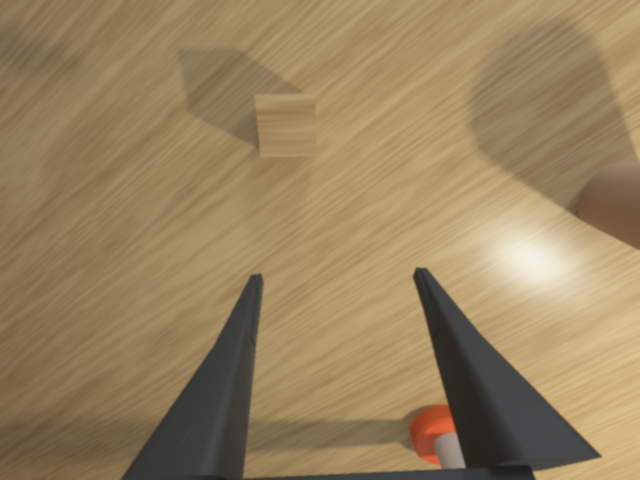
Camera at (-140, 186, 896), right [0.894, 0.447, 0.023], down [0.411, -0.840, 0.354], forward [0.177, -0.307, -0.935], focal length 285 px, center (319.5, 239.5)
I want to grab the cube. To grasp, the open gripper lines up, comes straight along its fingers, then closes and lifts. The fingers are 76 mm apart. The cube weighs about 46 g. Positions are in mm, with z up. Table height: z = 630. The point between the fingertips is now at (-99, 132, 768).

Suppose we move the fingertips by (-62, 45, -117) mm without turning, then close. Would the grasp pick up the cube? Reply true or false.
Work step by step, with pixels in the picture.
Open fingertips: (236, 132) and (332, 128)
Their height above the table: 22 mm
Way in: clear.
The fingers overlap it by 25 mm from their tips.
Width at the pads: 42 mm
Once gripped, the pads press on it head-on.
Weight: about 46 g
Center of mass: (289, 126)
The pads can hold that.
Answer: true

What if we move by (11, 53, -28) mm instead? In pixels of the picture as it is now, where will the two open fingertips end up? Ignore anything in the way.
(328, 182) and (467, 177)

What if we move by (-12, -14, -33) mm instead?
(244, 262) and (367, 257)

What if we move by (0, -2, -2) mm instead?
(262, 278) and (411, 272)

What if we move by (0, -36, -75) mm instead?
(260, 269) and (357, 265)
